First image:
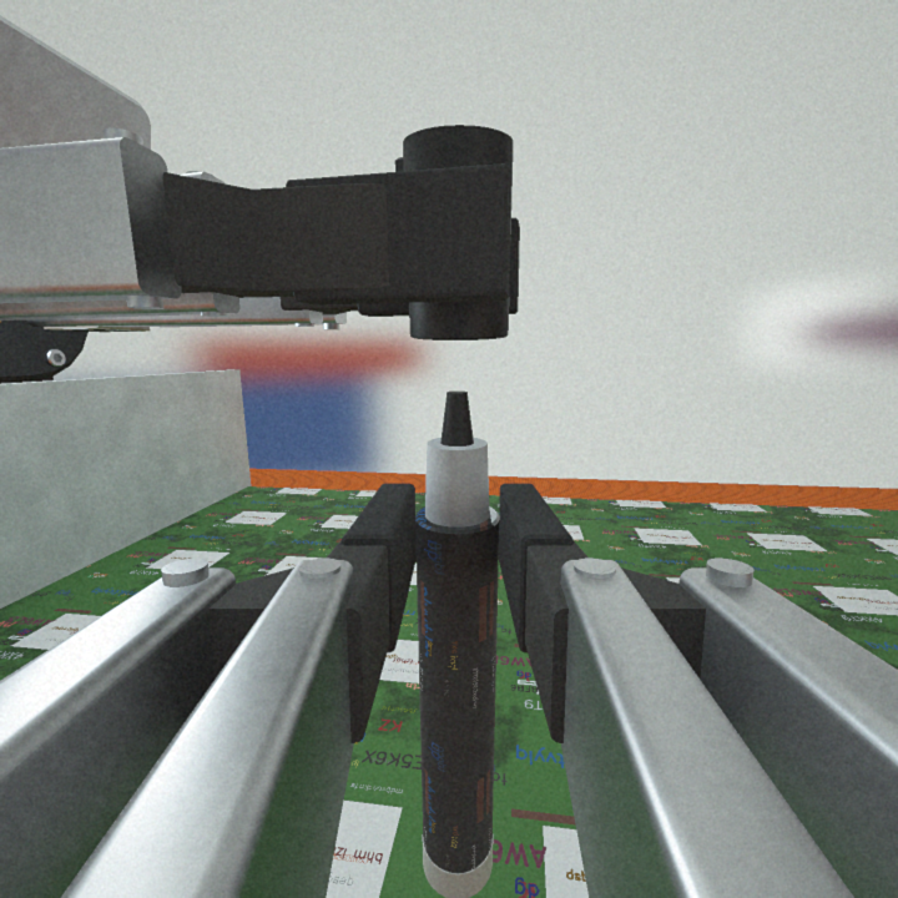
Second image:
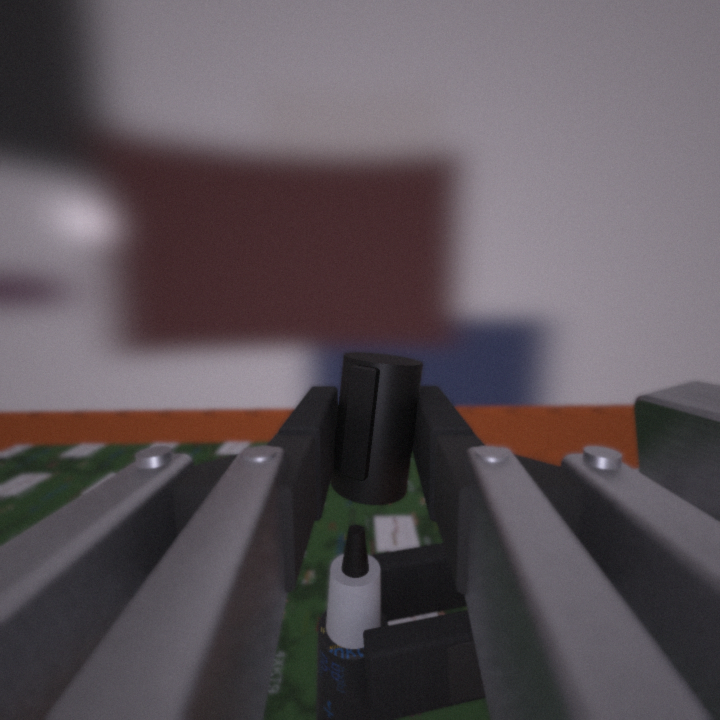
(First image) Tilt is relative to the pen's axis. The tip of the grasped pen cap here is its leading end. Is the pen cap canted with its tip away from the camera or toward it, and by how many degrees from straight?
Tip away from the camera, 4°

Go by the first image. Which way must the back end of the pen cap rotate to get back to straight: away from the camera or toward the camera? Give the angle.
Away from the camera, 4°

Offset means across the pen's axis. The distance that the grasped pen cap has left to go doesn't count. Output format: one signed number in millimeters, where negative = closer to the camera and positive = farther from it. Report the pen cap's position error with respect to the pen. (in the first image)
-2.8
